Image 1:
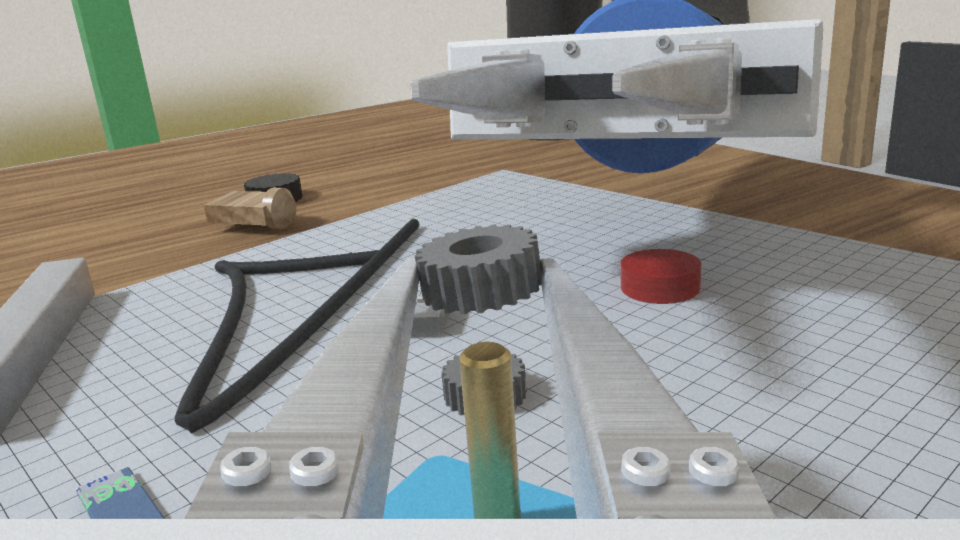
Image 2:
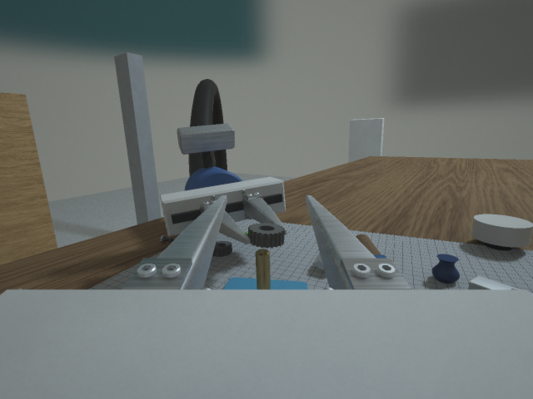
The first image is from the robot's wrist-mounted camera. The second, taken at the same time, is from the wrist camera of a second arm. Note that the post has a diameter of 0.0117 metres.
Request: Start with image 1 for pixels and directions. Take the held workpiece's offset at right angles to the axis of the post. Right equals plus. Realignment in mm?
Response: -0.6 mm
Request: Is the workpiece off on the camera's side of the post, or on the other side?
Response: the other side
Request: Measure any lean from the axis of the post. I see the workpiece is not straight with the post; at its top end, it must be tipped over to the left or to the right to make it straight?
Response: It must be tipped to the right.
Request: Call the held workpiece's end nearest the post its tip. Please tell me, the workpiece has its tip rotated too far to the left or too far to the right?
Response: Too far to the right.
